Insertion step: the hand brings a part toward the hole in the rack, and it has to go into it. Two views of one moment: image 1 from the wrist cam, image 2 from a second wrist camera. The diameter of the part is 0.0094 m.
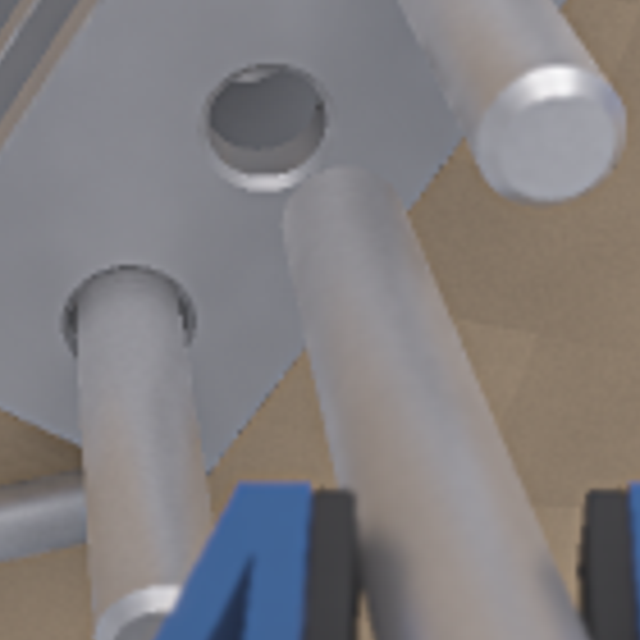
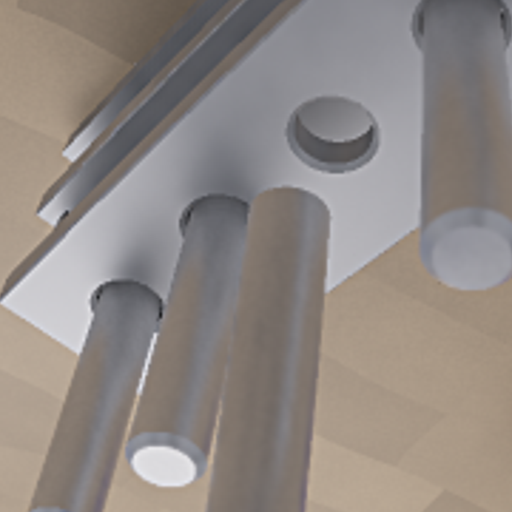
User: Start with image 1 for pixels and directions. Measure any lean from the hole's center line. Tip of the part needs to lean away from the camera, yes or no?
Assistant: No
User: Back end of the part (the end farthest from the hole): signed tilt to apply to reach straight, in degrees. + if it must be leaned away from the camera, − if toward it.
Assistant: 10°
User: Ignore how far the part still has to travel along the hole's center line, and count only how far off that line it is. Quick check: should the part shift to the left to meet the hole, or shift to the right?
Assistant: It should shift to the left.
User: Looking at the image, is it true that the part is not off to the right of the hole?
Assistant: No
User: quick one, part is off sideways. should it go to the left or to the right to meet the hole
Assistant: to the left
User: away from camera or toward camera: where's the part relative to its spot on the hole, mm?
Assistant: away from camera, 1 mm
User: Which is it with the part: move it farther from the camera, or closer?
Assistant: Move it closer to the camera, 1 mm.
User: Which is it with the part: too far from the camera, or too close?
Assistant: Too far from the camera, 1 mm.
